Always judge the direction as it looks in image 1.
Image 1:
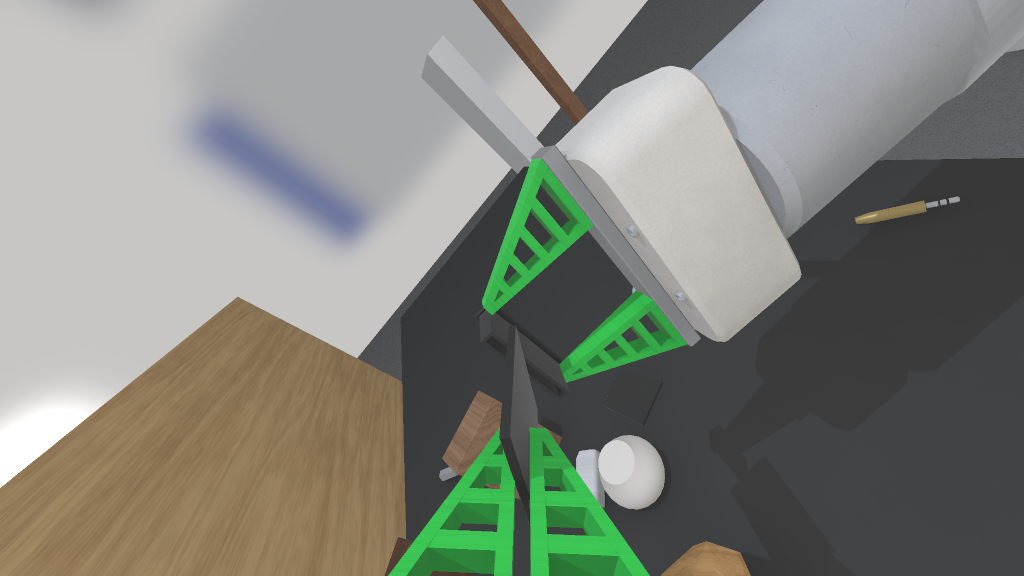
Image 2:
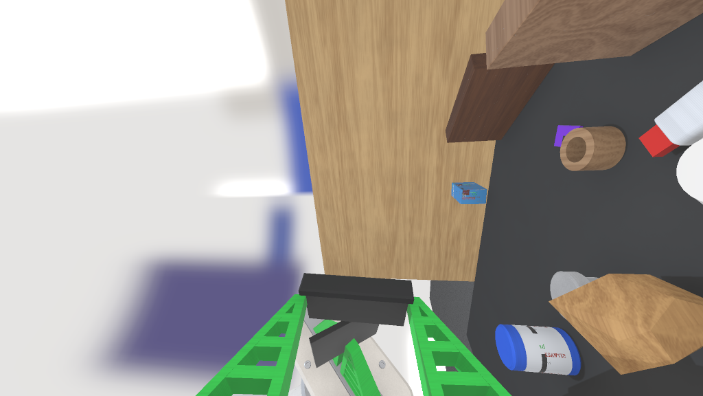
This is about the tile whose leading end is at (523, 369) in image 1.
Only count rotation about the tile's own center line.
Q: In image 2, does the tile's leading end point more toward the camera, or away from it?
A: toward
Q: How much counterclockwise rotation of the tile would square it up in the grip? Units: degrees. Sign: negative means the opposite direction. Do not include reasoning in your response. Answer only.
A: -12.1
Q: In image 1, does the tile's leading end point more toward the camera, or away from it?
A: away
